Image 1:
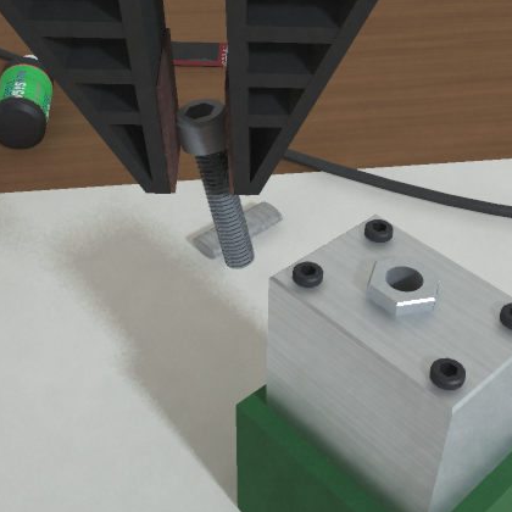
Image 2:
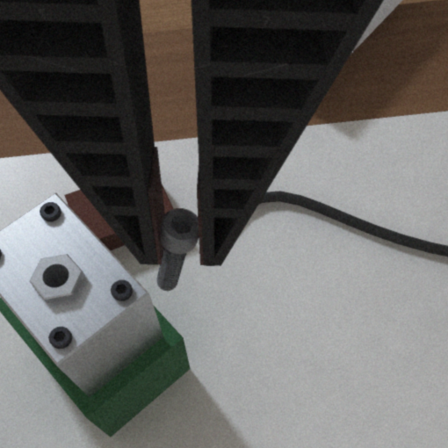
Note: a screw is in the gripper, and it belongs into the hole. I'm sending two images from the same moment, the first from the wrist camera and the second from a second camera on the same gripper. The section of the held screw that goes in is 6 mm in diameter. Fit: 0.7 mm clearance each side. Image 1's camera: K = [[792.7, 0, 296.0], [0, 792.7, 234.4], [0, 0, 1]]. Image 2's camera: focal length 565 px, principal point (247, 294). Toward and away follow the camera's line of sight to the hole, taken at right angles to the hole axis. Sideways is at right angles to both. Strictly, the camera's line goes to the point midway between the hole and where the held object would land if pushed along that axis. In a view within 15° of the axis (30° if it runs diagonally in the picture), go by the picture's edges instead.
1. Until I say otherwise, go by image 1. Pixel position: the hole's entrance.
(404, 278)
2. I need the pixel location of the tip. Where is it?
(240, 259)
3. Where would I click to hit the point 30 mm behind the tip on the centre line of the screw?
(204, 127)
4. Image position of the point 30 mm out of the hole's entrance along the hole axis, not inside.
(425, 148)
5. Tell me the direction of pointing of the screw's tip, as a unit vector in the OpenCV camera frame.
[0.16, 0.77, 0.62]
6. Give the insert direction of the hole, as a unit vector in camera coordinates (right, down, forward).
[-0.04, 0.78, 0.62]
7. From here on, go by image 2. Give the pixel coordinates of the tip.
(166, 281)
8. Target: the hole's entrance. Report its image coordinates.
(55, 275)
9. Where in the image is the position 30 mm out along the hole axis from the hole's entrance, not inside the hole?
(20, 223)
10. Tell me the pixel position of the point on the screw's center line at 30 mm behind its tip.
(180, 231)
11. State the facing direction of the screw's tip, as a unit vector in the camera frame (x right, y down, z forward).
[-0.23, 0.38, 0.90]
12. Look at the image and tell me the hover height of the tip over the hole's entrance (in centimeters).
0.22 cm
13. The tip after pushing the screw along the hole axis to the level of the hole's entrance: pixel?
(167, 284)
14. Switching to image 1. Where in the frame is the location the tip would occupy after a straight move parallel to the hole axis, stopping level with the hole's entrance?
(240, 268)
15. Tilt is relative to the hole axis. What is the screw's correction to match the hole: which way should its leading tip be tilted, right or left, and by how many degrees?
Left, 11 degrees
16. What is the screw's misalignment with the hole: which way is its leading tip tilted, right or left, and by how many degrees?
Right, 11 degrees
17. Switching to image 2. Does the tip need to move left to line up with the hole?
yes
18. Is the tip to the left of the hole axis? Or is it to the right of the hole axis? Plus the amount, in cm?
right, 2.74 cm
